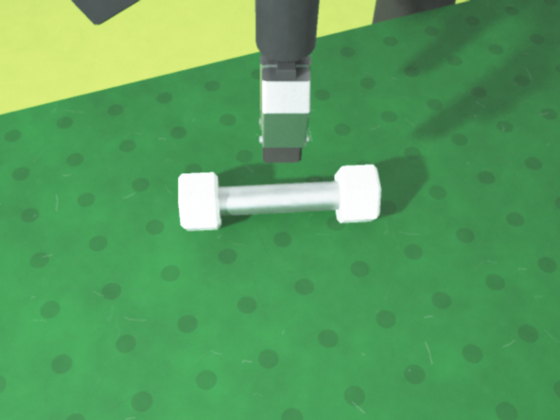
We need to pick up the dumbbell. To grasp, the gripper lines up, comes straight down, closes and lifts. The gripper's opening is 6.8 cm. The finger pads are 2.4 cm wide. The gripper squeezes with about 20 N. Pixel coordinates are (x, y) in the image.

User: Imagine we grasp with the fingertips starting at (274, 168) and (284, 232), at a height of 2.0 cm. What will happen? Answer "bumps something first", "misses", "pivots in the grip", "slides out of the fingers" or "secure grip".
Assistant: secure grip
